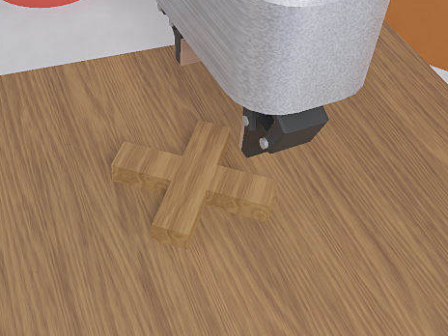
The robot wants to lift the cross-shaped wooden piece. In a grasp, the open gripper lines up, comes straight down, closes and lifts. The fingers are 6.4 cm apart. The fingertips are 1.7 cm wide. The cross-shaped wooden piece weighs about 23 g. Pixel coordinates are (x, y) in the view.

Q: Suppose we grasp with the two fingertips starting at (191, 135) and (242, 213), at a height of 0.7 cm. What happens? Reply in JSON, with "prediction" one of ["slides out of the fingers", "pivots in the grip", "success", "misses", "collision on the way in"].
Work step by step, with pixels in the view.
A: Way in: a finger hits the cross-shaped wooden piece at (257, 202).
Answer: {"prediction": "collision on the way in"}
